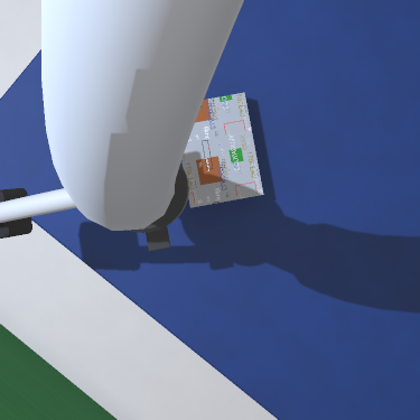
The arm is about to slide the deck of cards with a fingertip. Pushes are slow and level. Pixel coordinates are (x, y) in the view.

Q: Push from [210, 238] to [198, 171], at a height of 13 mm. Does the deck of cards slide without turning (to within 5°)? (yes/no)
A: no
